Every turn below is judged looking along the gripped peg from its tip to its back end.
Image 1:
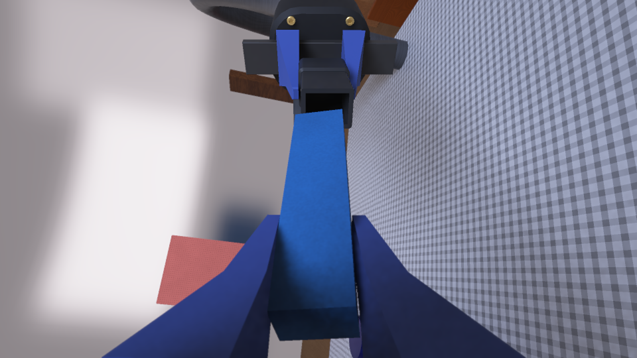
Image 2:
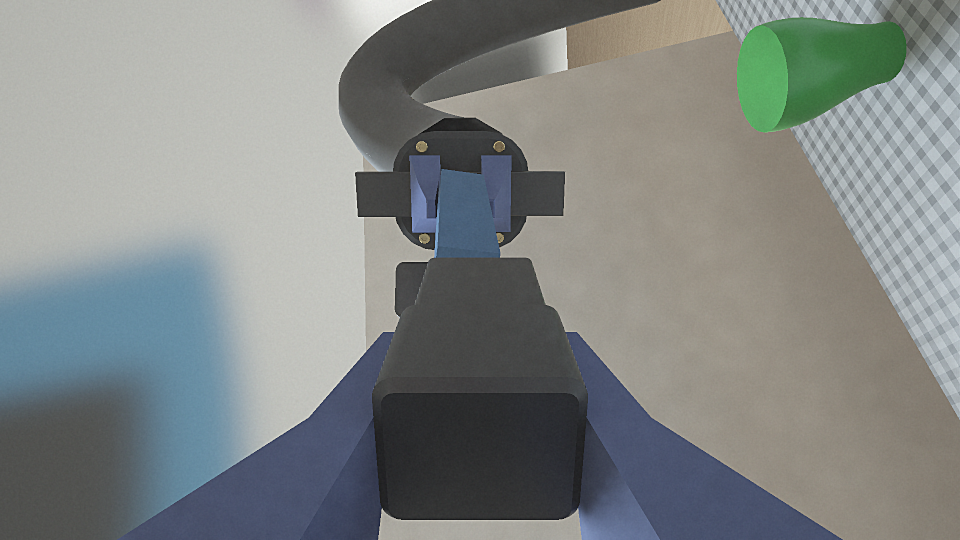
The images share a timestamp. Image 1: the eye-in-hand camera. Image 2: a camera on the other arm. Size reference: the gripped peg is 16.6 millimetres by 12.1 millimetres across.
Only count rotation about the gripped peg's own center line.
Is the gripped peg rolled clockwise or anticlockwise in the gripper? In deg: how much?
Clockwise, 8.4°
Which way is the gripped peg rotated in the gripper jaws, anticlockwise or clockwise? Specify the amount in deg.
Clockwise, 8.4°
